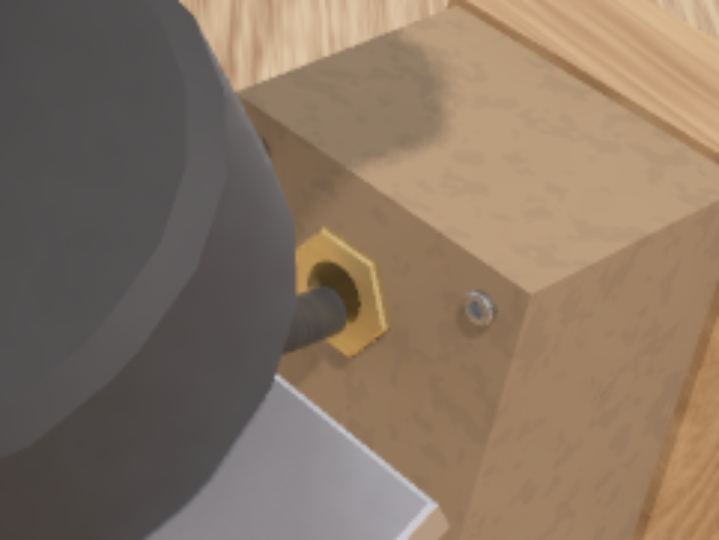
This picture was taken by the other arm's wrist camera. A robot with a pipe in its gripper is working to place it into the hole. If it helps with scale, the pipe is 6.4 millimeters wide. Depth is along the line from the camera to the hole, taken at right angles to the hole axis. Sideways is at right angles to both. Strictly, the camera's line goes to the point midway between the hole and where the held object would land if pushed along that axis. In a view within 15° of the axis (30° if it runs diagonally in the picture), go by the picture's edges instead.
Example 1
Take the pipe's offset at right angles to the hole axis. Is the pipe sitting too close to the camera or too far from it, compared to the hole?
Too far
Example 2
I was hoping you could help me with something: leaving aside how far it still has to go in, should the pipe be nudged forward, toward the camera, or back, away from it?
forward
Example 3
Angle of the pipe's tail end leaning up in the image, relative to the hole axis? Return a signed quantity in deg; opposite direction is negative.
4
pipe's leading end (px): [326, 311]
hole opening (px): [333, 294]
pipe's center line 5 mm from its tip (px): [300, 320]
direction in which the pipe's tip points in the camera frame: [0.76, -0.14, 0.64]
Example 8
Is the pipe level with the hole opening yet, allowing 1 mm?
yes
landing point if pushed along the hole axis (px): [329, 310]
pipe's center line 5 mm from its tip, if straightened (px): [299, 324]
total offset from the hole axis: 2.5 mm
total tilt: 6 degrees
